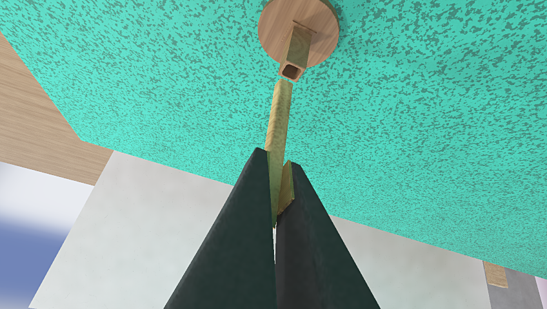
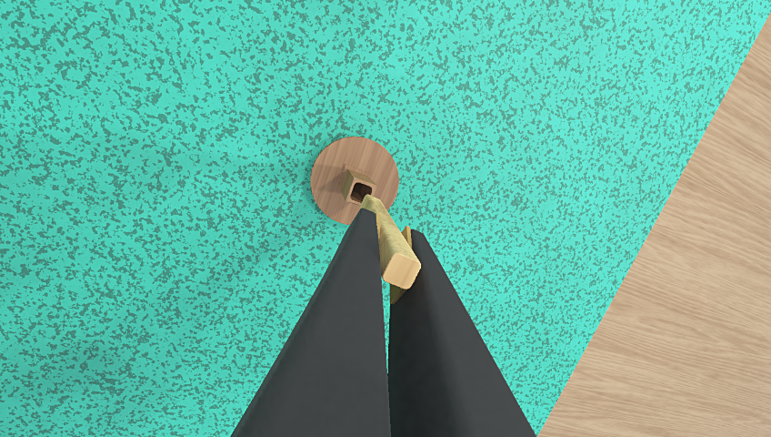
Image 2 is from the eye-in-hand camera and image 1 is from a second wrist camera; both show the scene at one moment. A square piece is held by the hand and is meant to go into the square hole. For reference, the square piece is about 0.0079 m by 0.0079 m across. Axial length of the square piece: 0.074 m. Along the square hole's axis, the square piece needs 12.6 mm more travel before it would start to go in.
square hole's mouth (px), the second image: (361,193)
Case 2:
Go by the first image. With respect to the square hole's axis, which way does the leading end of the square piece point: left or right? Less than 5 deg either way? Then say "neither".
neither
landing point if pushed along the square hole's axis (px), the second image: (366,198)
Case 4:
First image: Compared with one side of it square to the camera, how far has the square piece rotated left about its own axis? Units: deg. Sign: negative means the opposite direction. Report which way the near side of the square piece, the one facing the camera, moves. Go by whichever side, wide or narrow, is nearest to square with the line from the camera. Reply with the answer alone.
-23
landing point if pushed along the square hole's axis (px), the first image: (287,67)
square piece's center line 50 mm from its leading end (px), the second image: (387,240)
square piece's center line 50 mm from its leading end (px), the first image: (271,172)
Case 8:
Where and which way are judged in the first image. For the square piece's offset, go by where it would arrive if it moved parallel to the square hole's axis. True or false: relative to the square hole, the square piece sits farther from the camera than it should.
False
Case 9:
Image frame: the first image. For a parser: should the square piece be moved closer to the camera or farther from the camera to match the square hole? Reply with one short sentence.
It should be moved farther from the camera.
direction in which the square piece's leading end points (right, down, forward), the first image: [0.13, -0.89, 0.44]
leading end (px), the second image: (370,204)
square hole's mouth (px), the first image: (291,72)
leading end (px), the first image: (283,85)
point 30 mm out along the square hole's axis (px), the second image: (371,208)
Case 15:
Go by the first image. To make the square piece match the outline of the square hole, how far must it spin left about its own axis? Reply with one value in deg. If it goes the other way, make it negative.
5
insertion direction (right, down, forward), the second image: [-0.20, -0.28, 0.94]
